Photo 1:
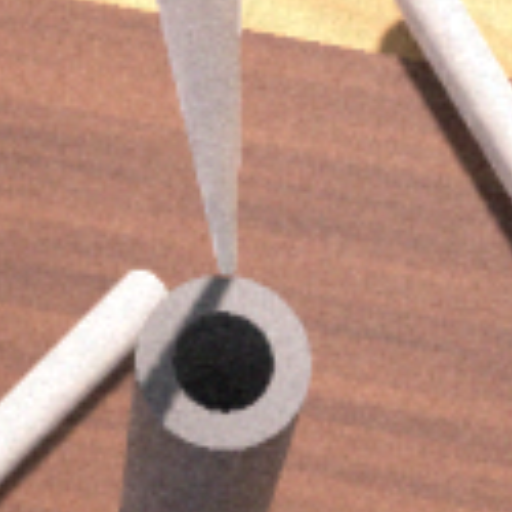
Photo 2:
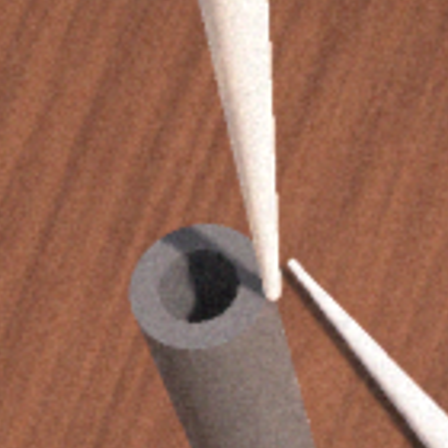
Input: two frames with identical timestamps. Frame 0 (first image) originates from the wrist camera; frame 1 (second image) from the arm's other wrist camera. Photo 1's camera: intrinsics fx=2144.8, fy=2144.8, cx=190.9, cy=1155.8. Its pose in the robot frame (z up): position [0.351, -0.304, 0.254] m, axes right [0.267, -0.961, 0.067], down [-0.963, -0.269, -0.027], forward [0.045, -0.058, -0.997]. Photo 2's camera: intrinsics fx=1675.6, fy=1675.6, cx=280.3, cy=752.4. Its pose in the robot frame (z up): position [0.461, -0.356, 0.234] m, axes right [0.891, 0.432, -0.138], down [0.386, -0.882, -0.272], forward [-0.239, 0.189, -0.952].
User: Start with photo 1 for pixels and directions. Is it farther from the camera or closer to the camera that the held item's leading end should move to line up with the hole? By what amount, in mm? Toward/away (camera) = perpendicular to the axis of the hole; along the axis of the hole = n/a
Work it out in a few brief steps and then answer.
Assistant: Photo 1: lower end at [227, 266], hole at [223, 362]
Photo 2: lower end at [272, 293], hole at [198, 286]
Let g be the gap along the axis, d the offset away from photo 1's camera, and s the offset to the right in photo 1
s ≈ -1.0 mm
In photo 1 it looks 5.8 mm out along the axis: 0.38 g + 0.92 d + 0.01 s = 5.8
In photo 2 it looks -2.5 mm out along the axis: 0.55 g - 0.53 d - 0.65 s = -2.5
Solving: g = 0.3 mm, d = 6.2 mm
Answer: 6.2 mm closer

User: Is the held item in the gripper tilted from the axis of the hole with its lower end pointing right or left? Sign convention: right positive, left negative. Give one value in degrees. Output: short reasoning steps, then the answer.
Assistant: Lower end at [227, 266]
20 mm back along its center line: [209, 96]
If it were straight, that would be at [258, 108]
The difference has a component of 49.9 px left
At about 17.97 px/mm, that's 49.9 / 17.97 = 2.8 mm
Its rear end leans asin(2.8 / 20) = 8° that way, so its lower end points right
Answer: 8
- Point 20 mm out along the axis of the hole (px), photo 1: [253, 220]
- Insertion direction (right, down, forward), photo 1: [-0.07, 0.03, 1.00]
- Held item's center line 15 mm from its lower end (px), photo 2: [254, 159]
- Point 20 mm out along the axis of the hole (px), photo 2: [145, 131]
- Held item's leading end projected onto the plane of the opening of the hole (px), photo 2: [273, 295]
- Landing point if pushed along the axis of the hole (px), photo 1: [227, 268]

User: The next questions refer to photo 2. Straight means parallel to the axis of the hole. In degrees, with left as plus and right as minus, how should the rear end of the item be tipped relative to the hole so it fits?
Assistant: +5°

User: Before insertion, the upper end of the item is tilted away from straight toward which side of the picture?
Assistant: Right
